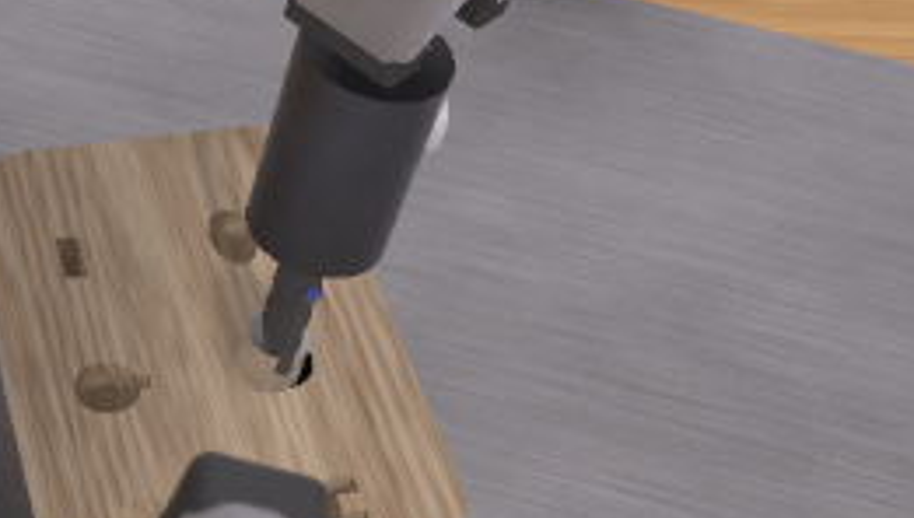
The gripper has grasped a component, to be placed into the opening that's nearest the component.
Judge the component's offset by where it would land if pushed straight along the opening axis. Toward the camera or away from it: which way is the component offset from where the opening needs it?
Toward

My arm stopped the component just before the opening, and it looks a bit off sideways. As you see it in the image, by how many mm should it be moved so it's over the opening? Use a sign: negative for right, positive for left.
-2 mm

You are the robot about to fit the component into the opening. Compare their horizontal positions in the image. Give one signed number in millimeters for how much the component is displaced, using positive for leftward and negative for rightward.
+2 mm

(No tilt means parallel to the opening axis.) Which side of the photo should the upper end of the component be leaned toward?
The left.

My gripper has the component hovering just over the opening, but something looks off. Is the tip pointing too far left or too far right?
Too far left.
